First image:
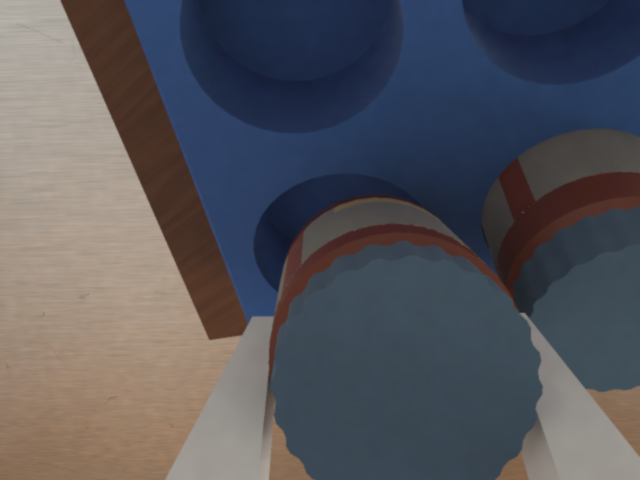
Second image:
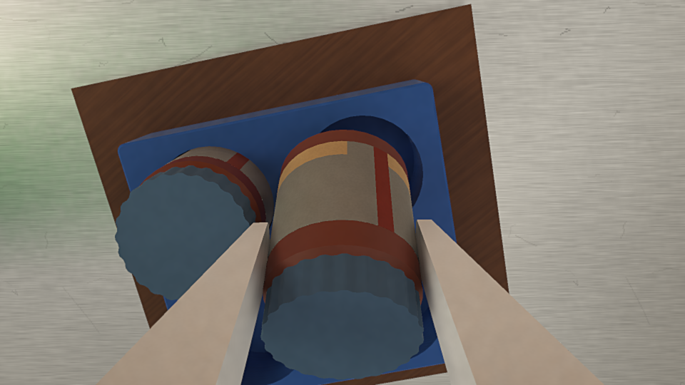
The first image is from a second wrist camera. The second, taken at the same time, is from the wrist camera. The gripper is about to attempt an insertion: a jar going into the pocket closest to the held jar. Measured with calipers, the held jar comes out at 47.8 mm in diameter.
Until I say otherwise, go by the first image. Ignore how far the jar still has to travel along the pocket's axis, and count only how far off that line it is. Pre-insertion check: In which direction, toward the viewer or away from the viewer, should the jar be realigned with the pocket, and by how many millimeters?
Toward the viewer, 2.6 mm
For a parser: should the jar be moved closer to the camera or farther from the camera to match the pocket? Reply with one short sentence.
It should be moved closer to the camera.
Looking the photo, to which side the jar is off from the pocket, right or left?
Right
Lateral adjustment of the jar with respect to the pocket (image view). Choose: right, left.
Left
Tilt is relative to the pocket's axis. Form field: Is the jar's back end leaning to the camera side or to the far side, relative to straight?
The back end leans 27.7° to the camera side.
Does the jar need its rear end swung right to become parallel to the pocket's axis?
no
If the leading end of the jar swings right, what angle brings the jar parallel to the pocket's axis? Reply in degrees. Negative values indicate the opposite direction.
2.5
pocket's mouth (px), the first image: (343, 248)
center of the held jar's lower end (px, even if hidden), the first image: (373, 284)
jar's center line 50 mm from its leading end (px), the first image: (394, 349)
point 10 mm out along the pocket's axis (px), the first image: (344, 273)
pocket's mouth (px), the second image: (362, 176)
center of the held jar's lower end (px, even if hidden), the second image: (343, 178)
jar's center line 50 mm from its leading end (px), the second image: (342, 284)
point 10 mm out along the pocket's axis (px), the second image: (363, 182)
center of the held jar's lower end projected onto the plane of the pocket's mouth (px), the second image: (344, 171)
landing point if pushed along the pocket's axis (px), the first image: (370, 254)
